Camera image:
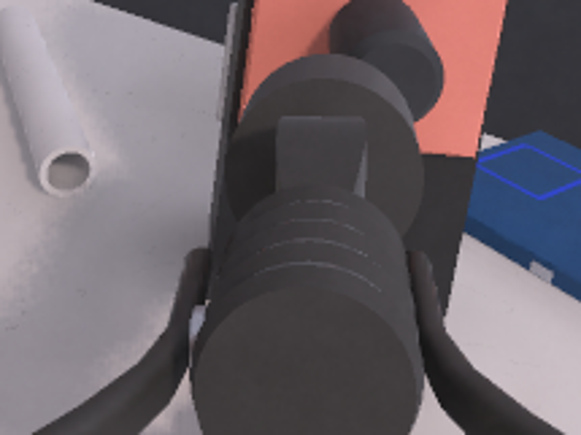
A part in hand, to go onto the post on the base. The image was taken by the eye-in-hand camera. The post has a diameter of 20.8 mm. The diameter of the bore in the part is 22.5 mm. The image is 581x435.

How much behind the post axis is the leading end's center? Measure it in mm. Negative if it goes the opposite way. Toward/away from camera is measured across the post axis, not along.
2.4
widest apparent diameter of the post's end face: 86 px
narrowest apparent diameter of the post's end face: 79 px
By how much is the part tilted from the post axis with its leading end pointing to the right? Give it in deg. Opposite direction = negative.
3
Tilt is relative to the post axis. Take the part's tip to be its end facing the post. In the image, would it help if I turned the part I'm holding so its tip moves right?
No
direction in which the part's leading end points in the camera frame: [0.04, -0.09, 0.99]
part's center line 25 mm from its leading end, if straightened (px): (341, 207)
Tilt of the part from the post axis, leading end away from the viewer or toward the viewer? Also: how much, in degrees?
12° away
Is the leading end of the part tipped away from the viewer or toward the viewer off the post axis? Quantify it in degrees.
12° away
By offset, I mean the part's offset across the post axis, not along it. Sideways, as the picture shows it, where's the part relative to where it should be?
Too far left
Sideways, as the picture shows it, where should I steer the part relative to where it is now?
Further right
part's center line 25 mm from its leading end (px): (323, 182)
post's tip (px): (393, 84)
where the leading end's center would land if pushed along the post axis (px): (322, 117)
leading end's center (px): (327, 139)
